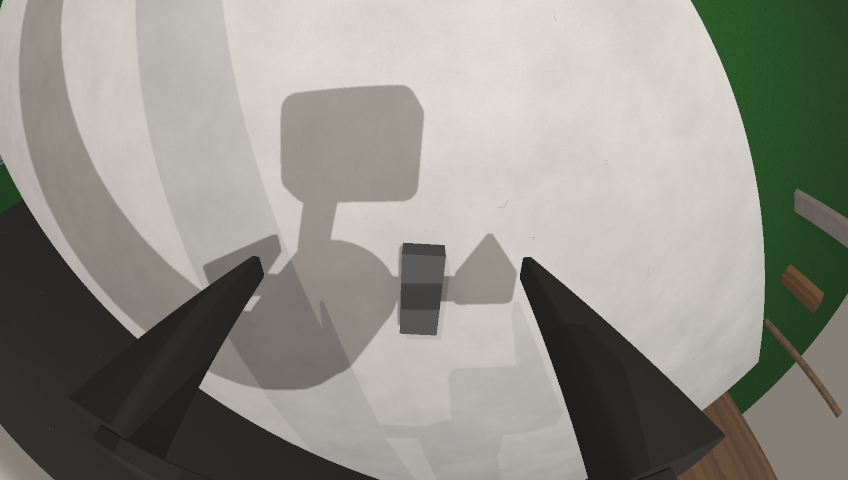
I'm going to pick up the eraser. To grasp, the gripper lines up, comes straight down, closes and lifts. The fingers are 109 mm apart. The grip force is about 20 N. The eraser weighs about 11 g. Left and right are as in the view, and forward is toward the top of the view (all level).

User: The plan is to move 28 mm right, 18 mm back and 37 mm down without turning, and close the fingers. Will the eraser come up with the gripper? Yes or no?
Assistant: Yes

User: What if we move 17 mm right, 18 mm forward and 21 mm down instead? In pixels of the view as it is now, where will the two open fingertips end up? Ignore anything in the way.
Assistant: (304, 207) and (549, 207)

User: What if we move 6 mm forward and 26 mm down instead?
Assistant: (280, 227) and (507, 226)

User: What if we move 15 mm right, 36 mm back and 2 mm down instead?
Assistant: (310, 326) and (536, 327)
